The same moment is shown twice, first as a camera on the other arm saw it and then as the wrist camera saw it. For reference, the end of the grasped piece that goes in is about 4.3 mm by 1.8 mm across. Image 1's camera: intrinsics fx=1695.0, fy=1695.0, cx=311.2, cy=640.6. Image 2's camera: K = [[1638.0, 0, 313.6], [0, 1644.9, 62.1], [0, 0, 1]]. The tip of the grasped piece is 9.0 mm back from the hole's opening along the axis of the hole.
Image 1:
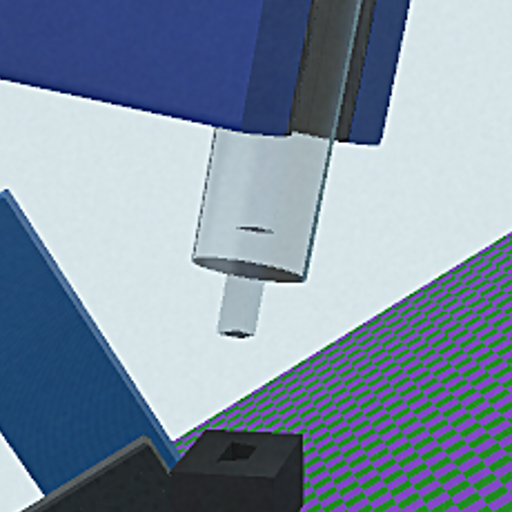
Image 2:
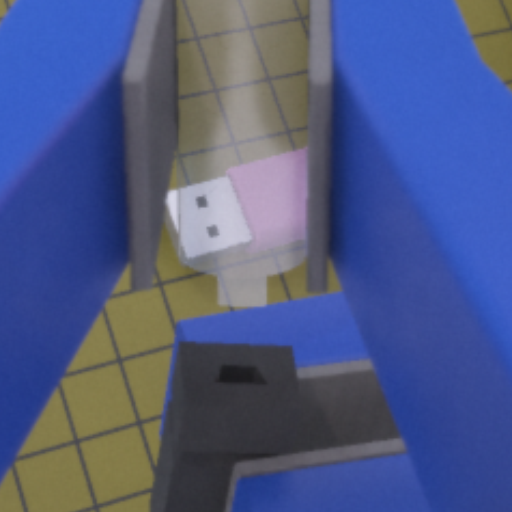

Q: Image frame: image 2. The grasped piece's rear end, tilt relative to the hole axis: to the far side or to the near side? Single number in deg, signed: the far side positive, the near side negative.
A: 9
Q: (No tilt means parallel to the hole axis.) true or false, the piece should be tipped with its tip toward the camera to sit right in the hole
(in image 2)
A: false
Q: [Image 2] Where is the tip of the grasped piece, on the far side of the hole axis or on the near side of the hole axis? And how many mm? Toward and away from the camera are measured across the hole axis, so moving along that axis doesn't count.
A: 0.4 mm to the near side
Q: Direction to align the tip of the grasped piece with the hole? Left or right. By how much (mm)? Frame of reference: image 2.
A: 1.1 mm right
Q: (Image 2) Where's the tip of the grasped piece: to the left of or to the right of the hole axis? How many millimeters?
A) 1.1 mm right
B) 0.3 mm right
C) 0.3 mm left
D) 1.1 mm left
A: D
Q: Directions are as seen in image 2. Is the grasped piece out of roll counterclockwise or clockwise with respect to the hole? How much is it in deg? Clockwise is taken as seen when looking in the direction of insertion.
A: 9 degrees clockwise
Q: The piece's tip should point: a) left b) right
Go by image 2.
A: a
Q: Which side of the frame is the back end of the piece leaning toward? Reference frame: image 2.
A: Left
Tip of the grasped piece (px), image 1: (237,334)
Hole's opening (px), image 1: (238,452)
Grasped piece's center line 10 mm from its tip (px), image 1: (261,201)
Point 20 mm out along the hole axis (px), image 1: (230,189)
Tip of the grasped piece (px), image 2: (242,301)
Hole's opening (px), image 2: (240,374)
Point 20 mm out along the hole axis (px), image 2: (276,204)
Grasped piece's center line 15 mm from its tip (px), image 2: (242,149)
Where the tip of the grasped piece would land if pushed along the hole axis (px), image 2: (227,374)
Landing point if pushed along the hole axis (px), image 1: (240,447)
